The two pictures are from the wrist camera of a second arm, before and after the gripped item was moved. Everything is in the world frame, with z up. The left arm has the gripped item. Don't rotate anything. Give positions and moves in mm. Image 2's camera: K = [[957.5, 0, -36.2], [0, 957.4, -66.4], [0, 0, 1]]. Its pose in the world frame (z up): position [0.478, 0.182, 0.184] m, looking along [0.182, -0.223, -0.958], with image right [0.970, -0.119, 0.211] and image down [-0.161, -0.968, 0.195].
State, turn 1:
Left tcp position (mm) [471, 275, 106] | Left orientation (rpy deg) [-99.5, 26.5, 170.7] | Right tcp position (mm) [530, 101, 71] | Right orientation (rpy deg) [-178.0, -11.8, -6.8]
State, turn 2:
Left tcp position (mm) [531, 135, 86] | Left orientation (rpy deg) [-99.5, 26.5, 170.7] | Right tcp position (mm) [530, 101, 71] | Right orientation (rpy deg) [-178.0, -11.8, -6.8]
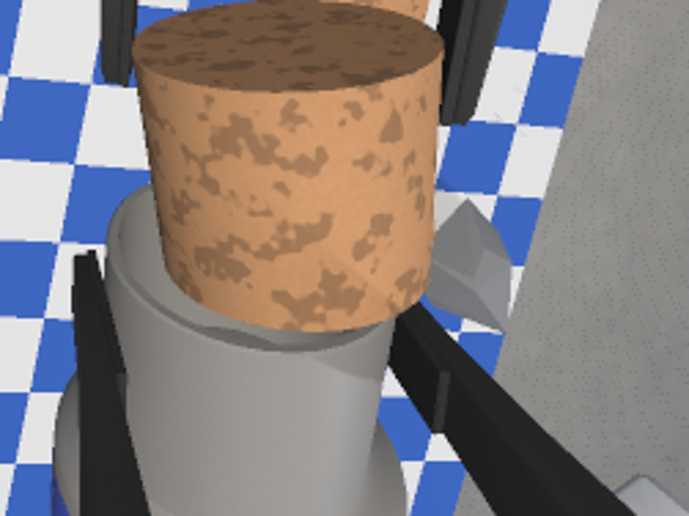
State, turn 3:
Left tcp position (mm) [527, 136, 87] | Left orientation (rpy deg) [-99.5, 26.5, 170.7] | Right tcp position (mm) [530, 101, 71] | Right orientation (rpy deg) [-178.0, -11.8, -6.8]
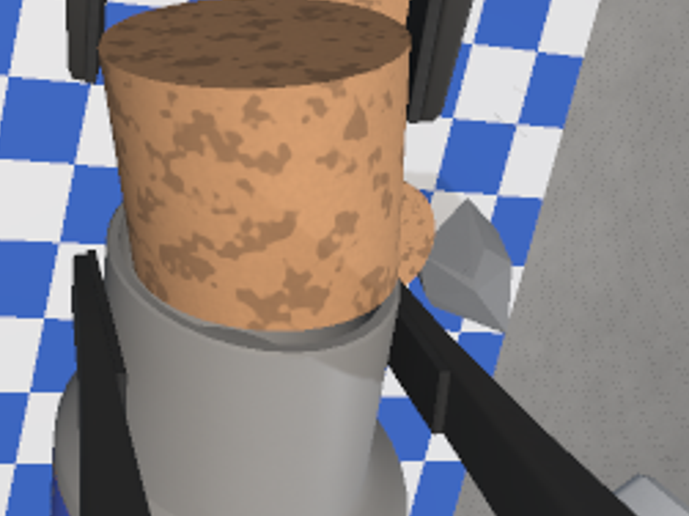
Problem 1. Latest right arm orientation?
[-178.0, -11.8, -6.8]

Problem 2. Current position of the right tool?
[530, 101, 71]

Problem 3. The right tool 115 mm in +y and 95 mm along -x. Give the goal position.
[435, 216, 71]

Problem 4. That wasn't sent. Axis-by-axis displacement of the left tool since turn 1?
[56, -139, -19]
